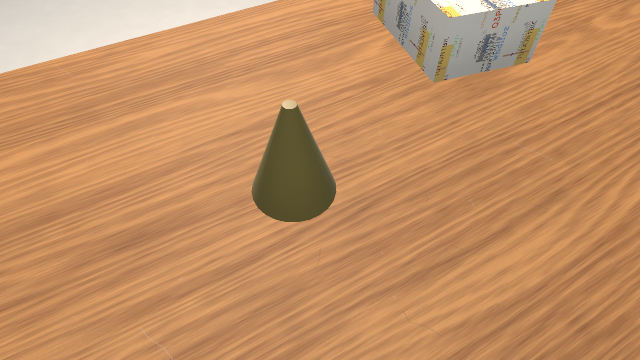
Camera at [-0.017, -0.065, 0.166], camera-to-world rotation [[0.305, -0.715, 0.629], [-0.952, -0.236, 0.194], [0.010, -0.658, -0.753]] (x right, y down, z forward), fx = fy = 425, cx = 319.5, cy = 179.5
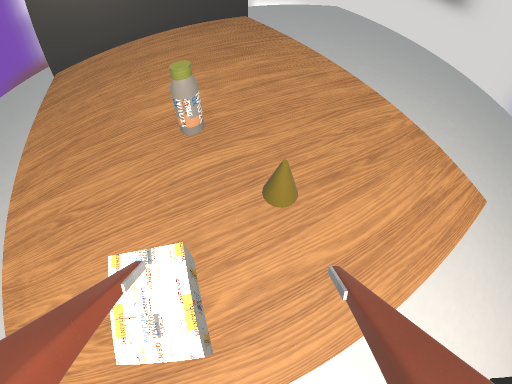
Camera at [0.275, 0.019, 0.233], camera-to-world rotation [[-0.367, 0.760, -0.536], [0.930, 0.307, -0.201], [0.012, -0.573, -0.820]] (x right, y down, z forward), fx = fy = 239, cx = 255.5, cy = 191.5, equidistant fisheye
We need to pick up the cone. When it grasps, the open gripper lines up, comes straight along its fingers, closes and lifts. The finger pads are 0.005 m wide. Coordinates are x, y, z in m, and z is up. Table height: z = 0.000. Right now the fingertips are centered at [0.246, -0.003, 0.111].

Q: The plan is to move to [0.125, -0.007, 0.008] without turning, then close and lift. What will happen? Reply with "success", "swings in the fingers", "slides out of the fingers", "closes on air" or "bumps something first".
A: slides out of the fingers

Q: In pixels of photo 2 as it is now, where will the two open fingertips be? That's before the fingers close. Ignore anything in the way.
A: [236, 197] and [323, 197]

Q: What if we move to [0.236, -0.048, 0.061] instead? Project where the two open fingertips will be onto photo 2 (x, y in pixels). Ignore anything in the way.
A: [133, 248] and [255, 255]

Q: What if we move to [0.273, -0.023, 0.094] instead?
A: [113, 293] and [273, 307]

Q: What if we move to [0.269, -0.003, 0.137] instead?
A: [102, 286] and [332, 299]

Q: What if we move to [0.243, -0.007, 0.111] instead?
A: [143, 257] and [322, 262]

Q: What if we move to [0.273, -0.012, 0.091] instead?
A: [127, 302] and [291, 313]

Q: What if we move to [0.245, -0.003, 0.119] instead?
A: [140, 257] and [333, 262]

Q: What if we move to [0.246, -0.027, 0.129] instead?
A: [100, 233] and [290, 241]
